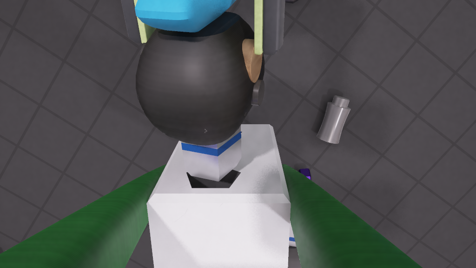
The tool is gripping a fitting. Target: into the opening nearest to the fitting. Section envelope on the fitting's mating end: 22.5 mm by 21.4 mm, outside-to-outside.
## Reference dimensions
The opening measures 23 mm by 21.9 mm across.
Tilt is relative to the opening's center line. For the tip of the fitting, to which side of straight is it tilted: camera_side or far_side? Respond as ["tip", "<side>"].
["tip", "far_side"]
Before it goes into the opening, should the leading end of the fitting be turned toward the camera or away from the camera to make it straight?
toward
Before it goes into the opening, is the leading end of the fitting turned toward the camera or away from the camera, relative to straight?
away
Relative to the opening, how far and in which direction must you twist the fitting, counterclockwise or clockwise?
Twist it 17° counterclockwise.
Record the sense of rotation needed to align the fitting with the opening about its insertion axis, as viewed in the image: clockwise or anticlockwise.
anticlockwise
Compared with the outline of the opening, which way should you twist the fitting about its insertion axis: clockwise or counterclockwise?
Twist it counterclockwise.
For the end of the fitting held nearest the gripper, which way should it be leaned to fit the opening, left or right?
right
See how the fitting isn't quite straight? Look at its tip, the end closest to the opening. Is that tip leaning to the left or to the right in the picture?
Right
